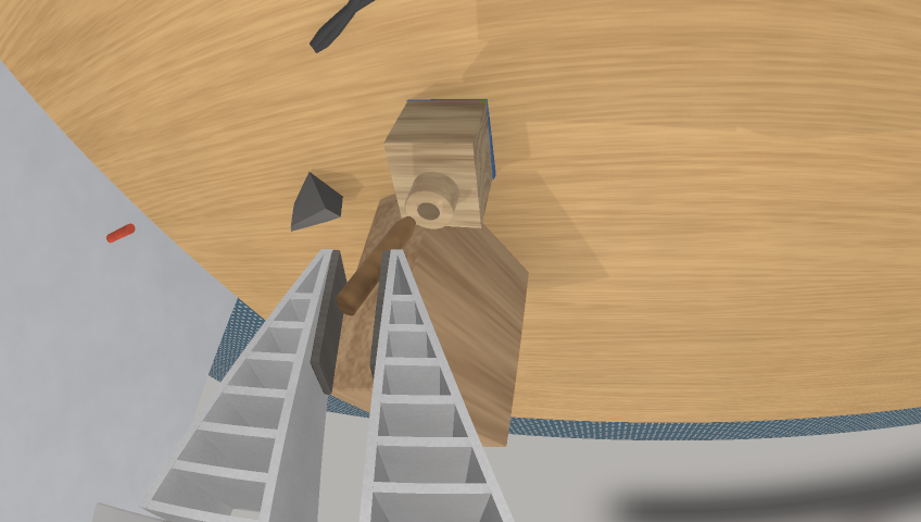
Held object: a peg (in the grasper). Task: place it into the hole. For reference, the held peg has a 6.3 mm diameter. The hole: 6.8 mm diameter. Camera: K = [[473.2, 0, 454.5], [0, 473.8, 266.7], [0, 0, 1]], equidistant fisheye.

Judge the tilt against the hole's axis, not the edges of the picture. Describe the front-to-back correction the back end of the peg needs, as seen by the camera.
Leaning toward the camera
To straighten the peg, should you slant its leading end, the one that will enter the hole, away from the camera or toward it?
away
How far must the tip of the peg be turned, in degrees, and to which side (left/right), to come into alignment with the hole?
13.6 degrees, left
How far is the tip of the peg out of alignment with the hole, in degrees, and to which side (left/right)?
13.6 degrees, right
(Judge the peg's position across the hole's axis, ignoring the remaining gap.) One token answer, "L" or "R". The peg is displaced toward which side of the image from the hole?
L
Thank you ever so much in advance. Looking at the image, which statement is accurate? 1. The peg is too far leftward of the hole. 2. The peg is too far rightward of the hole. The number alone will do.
1
